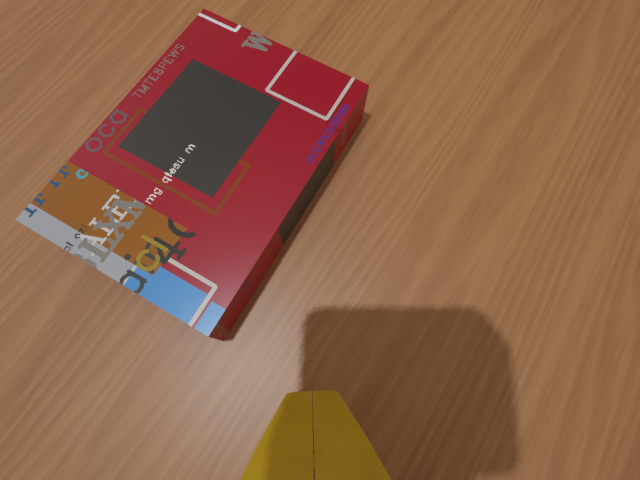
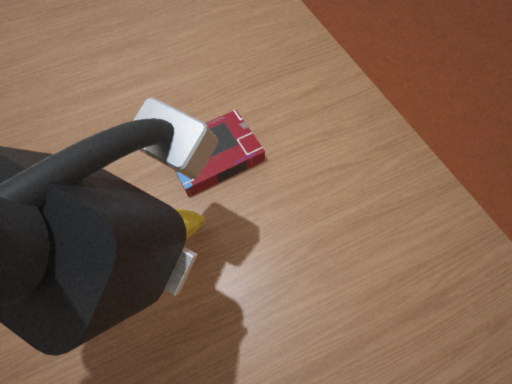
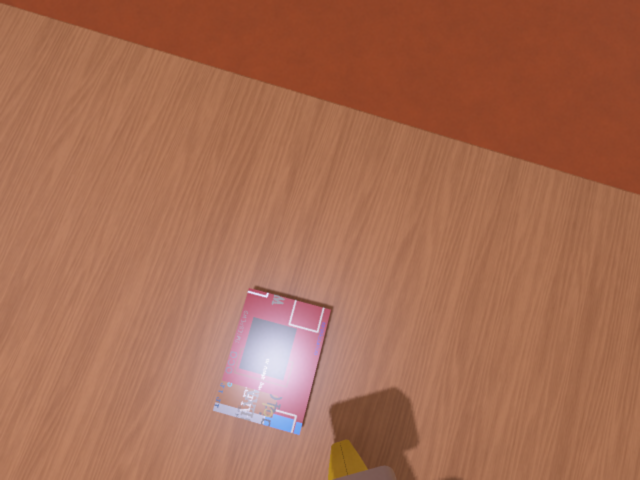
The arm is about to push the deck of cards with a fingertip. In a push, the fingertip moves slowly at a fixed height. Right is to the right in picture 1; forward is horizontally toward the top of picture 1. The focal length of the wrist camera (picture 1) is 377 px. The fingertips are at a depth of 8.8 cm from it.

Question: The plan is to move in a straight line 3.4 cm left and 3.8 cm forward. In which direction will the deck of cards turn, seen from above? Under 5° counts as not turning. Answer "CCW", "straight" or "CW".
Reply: CW
